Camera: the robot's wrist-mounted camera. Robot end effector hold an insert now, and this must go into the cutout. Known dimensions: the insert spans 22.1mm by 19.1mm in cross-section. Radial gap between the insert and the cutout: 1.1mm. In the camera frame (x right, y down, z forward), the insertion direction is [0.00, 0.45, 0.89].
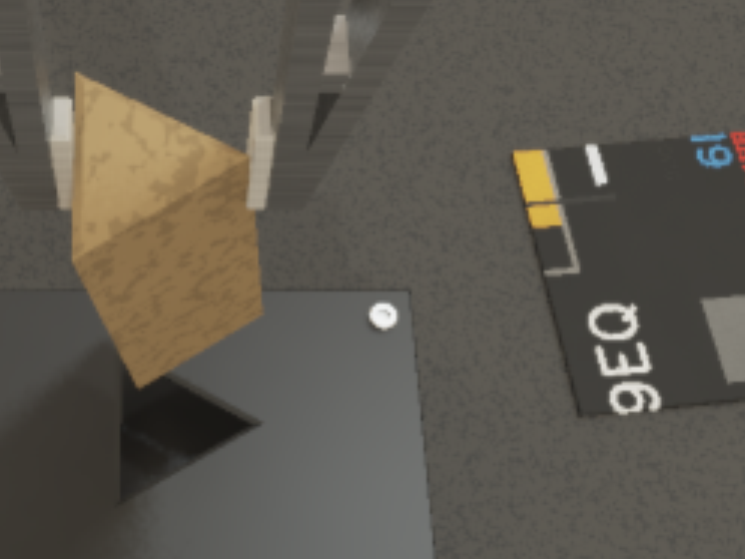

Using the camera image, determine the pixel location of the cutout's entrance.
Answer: [164, 423]

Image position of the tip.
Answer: [180, 319]

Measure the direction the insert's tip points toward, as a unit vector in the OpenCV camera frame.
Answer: [0.10, 0.34, 0.94]

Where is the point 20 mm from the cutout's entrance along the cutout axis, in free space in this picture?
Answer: [165, 382]

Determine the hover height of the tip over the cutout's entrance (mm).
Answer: 23.6

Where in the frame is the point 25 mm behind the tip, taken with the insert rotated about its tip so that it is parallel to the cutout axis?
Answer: [182, 248]

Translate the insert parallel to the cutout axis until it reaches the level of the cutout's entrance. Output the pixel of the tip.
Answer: [178, 372]

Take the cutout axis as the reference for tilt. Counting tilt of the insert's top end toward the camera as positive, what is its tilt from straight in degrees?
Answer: 7°

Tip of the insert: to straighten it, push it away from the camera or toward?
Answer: Toward

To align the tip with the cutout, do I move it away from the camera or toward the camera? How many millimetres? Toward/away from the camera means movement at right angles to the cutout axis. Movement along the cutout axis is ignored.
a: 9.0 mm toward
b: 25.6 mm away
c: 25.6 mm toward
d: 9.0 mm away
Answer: a

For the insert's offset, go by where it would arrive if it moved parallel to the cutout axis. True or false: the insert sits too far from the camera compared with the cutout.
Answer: True
